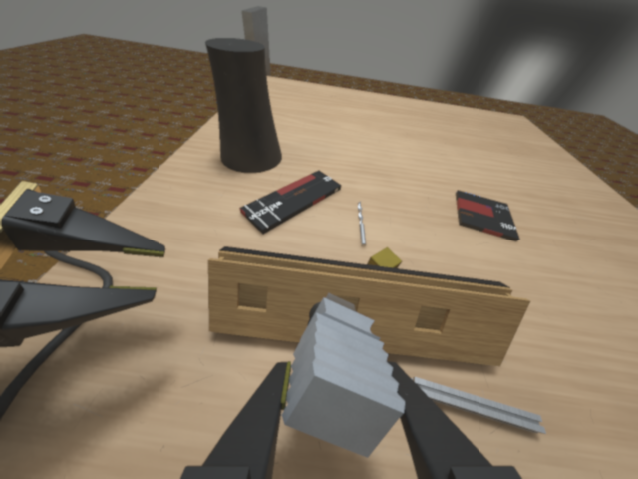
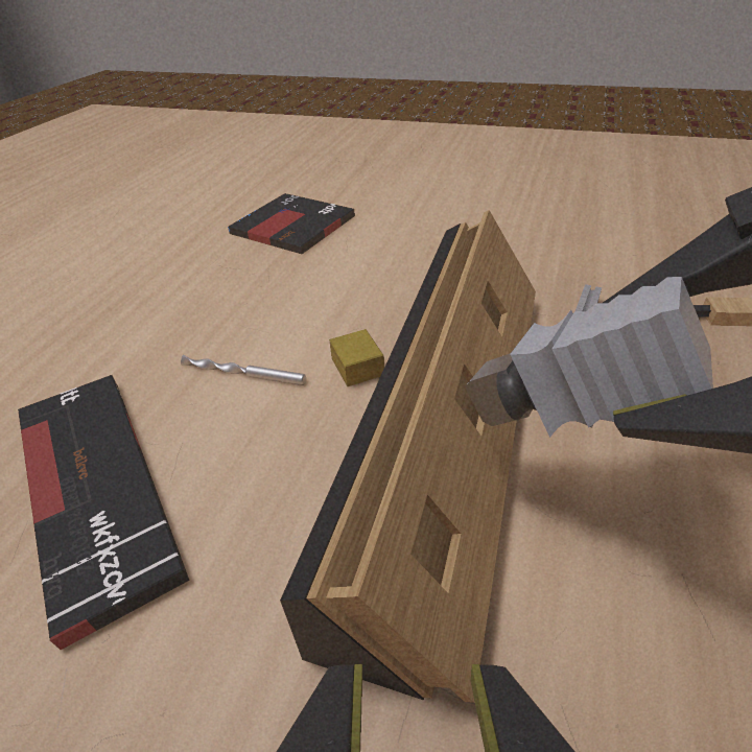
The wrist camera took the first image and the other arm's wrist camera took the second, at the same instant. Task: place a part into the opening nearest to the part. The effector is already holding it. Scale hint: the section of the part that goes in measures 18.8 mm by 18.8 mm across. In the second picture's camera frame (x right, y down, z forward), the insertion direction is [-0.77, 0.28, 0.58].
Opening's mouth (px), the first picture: (342, 309)
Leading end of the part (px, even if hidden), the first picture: (334, 307)
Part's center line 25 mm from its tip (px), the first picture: (336, 331)
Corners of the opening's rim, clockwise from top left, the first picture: (330, 294), (359, 298), (354, 323), (326, 319)
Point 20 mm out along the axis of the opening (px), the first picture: (345, 327)
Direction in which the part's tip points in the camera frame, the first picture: [0.03, -0.25, 0.97]
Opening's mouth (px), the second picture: (472, 399)
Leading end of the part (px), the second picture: (480, 395)
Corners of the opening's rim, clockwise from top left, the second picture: (464, 363), (489, 399), (481, 436), (454, 398)
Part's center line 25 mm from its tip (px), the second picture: (542, 377)
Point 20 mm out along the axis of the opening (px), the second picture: (518, 386)
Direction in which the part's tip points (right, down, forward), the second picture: [-0.74, 0.29, 0.60]
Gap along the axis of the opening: 8.2 mm
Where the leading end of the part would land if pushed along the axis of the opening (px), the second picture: (461, 401)
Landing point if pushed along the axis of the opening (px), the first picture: (334, 300)
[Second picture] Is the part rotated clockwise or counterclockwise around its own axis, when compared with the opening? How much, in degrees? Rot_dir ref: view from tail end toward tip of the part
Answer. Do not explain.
19 degrees clockwise
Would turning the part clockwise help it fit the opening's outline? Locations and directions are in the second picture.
No.
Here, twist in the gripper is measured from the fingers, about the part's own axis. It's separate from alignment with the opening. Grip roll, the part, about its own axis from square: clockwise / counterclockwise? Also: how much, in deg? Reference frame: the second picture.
26 degrees clockwise
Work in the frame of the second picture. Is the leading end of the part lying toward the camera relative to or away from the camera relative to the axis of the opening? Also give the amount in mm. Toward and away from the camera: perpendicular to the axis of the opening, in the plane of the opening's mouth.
9.7 mm toward
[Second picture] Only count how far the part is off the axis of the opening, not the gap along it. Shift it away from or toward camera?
Away
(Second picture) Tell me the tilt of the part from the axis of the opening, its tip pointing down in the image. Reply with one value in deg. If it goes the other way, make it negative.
1
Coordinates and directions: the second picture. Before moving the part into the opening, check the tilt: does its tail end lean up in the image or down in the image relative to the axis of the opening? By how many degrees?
1 degree up
